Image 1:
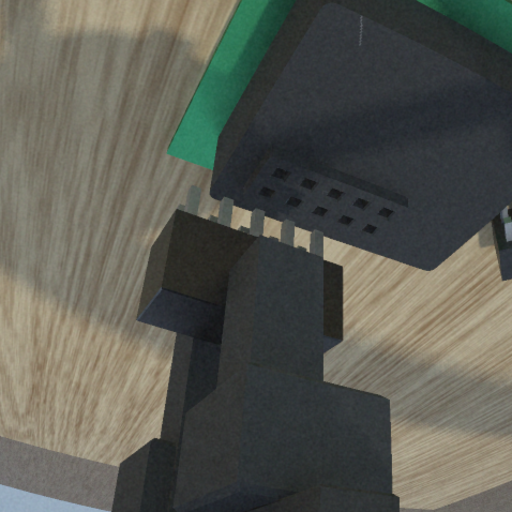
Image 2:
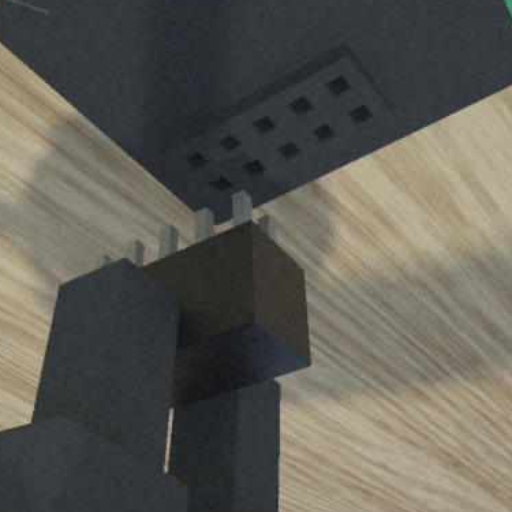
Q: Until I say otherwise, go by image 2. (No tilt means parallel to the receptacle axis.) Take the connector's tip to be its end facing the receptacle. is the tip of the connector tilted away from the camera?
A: no

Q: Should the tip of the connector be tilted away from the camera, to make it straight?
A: Yes

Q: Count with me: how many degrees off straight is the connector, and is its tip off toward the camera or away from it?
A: 2 degrees, toward the camera.

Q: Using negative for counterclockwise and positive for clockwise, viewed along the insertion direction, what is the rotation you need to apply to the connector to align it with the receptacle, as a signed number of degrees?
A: -2°

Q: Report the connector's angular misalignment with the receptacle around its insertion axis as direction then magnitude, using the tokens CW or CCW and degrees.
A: CW 2

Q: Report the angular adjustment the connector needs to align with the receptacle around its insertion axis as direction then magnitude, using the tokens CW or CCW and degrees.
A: CCW 2

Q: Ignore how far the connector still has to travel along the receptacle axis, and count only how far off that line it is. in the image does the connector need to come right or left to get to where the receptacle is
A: right

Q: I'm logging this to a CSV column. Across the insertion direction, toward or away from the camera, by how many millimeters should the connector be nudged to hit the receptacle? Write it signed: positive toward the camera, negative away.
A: 12.9

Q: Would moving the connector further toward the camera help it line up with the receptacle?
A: Yes

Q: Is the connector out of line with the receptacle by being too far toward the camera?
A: No

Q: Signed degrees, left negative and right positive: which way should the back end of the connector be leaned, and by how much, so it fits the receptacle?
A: -2°
